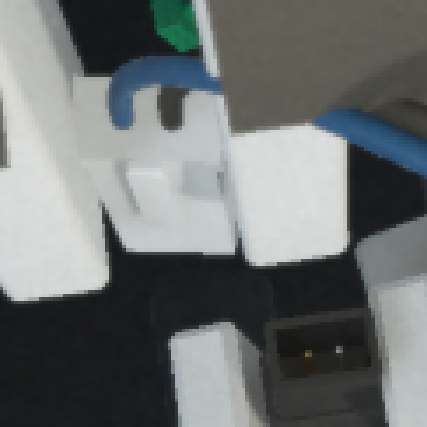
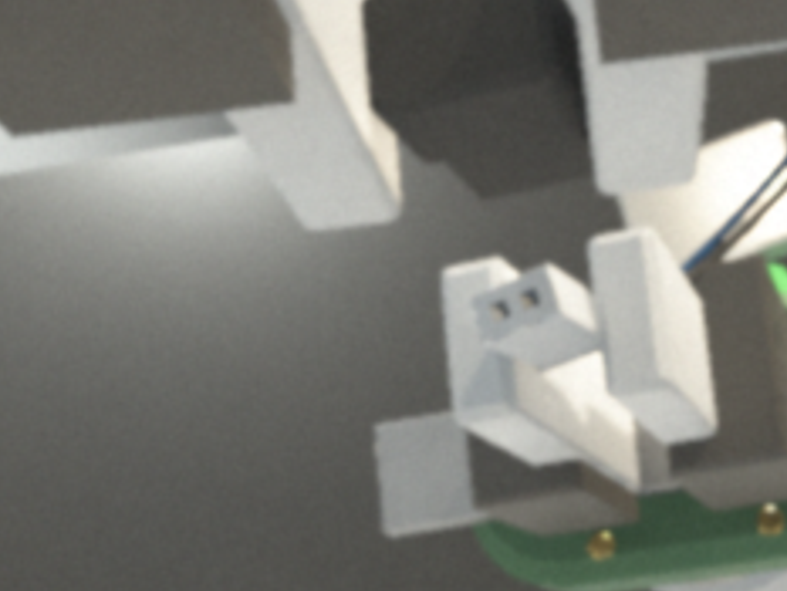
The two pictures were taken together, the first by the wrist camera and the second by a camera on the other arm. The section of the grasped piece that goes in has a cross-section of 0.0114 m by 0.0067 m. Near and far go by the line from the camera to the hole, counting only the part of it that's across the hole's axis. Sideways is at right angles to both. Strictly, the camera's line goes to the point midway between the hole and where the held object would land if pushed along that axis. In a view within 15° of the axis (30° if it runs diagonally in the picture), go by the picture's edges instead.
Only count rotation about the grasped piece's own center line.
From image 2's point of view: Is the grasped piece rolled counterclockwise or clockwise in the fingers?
Counterclockwise
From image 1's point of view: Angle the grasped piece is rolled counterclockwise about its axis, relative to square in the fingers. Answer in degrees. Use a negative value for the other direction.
-10
